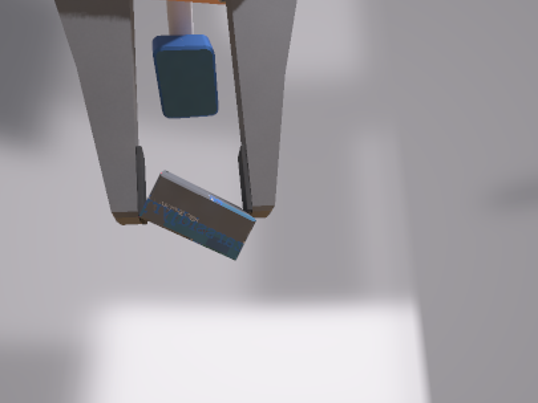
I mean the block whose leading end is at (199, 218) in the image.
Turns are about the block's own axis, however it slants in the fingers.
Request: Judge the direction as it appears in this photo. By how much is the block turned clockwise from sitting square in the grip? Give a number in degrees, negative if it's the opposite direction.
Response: 29

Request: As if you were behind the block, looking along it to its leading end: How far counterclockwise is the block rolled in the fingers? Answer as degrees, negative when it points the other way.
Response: 29

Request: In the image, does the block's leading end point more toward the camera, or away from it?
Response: Toward

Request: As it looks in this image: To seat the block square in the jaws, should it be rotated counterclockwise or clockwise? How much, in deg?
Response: 29° counterclockwise

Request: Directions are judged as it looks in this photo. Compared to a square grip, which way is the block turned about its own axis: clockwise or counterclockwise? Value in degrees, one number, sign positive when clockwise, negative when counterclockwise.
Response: 29
